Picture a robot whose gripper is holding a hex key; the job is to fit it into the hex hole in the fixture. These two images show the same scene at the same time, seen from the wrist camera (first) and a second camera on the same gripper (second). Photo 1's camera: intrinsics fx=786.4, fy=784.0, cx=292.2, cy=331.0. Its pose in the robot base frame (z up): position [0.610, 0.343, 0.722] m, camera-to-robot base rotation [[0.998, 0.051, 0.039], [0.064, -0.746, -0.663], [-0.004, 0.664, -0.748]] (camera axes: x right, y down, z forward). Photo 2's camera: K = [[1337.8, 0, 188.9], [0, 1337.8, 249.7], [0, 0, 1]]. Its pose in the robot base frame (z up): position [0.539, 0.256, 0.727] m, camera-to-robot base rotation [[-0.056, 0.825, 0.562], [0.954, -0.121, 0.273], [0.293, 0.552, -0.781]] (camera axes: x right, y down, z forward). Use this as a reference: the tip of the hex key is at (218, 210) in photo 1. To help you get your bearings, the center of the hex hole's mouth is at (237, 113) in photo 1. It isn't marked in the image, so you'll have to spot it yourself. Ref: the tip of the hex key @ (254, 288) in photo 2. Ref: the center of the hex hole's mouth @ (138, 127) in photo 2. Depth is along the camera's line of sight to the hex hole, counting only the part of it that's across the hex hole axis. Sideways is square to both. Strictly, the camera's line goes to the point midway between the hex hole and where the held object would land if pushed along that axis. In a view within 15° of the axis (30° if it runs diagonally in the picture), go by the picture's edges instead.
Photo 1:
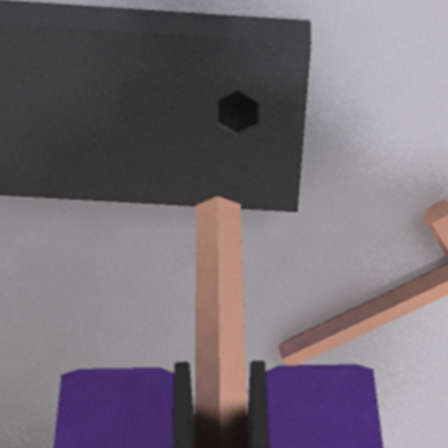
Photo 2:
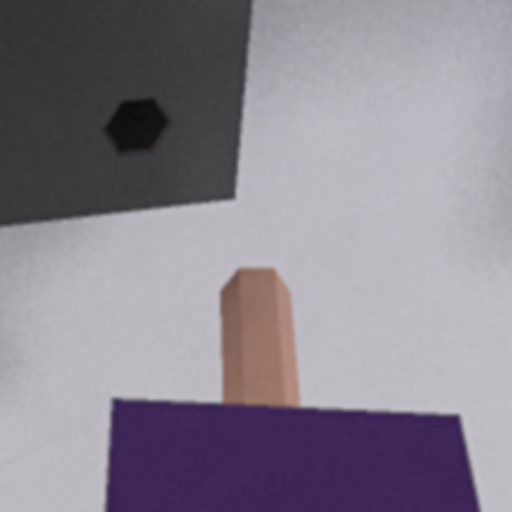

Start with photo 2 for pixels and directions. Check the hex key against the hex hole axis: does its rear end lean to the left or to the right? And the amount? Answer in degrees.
17° left
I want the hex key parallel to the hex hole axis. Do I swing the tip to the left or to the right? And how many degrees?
17° left
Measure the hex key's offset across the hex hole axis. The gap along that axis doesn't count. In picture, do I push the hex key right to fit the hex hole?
No
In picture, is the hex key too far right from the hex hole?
Yes
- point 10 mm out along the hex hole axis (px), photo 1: (233, 146)
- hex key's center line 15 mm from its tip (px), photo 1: (220, 317)
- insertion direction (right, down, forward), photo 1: [0.00, -0.66, 0.75]
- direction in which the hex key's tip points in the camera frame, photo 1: [-0.06, -0.85, 0.52]
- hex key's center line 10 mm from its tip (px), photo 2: (259, 372)
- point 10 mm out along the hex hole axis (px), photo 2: (165, 177)
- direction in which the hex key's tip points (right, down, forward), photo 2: [0.00, -0.63, 0.78]
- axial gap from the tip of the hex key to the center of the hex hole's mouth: 0.030 m
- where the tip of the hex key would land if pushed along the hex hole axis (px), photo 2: (157, 120)
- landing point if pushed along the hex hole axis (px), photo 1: (233, 100)
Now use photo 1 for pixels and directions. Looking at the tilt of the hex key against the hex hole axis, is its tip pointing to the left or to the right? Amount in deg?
6° left
